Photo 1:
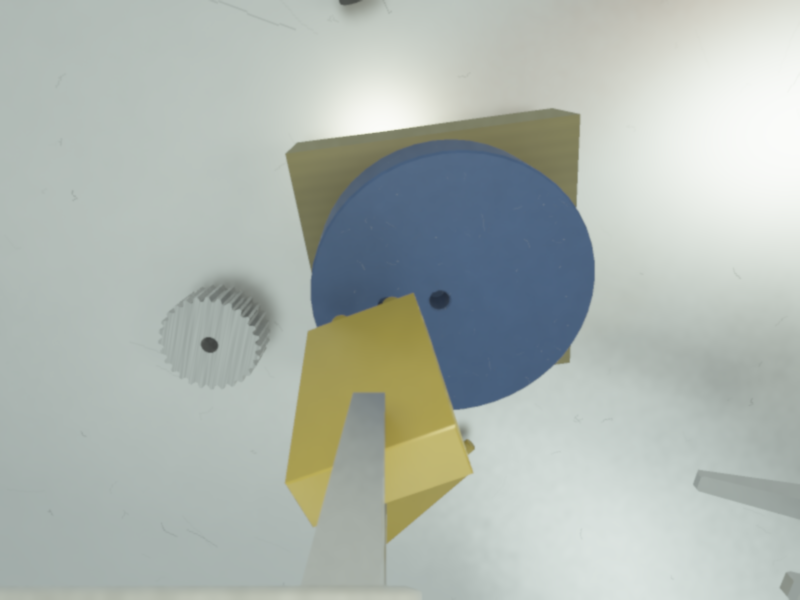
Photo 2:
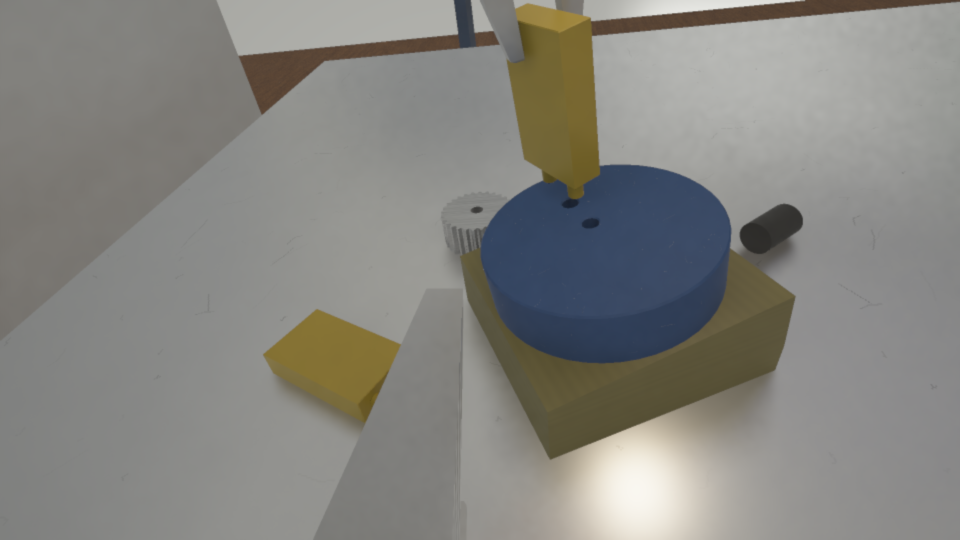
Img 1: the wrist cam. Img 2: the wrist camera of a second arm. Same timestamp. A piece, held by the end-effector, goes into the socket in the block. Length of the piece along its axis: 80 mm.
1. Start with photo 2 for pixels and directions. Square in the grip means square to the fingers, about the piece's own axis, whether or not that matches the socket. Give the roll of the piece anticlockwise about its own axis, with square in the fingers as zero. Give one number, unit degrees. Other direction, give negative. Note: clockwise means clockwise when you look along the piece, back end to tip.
19
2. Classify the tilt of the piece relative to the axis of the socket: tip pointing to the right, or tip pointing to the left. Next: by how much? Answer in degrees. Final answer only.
2° left
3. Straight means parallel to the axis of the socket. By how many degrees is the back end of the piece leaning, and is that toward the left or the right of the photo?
2°, toward the right.
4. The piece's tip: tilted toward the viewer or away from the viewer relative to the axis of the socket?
away
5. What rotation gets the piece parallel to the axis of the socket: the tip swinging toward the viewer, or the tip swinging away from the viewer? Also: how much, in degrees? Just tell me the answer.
3° toward
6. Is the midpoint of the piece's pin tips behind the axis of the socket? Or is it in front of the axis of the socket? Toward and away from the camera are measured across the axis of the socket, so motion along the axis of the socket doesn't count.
behind
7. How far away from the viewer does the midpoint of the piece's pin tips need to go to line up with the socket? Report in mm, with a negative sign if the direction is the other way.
-16.6
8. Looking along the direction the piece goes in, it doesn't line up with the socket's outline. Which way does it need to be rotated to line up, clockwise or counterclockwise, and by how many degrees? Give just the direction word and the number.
clockwise 12
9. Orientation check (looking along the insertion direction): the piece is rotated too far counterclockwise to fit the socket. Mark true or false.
True
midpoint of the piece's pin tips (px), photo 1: (366, 314)
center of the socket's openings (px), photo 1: (413, 304)
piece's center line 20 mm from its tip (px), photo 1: (369, 341)
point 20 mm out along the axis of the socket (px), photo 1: (417, 330)
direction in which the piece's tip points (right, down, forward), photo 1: [-0.10, -0.42, 0.90]
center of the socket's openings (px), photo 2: (579, 212)
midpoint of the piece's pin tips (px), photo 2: (562, 187)
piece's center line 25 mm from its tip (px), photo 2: (557, 142)
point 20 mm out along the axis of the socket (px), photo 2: (574, 175)
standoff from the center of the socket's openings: 4.7 mm
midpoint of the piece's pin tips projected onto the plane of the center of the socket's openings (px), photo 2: (564, 195)
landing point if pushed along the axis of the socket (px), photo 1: (366, 308)
